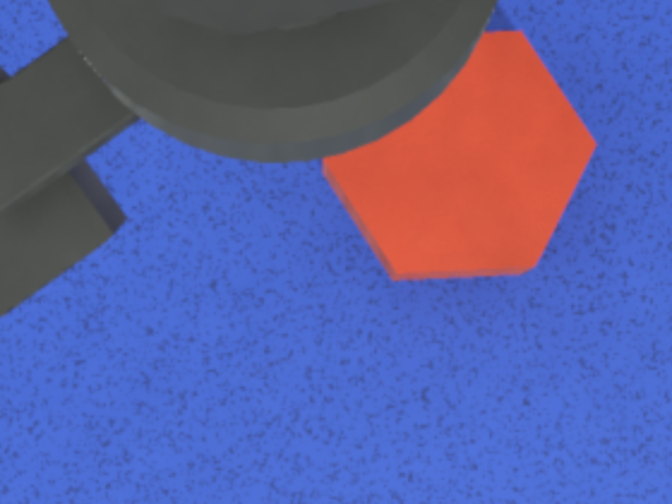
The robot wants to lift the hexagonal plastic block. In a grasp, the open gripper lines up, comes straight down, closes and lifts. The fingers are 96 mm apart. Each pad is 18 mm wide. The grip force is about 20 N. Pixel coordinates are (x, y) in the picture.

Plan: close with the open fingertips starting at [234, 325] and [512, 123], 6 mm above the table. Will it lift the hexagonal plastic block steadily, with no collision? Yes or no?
No
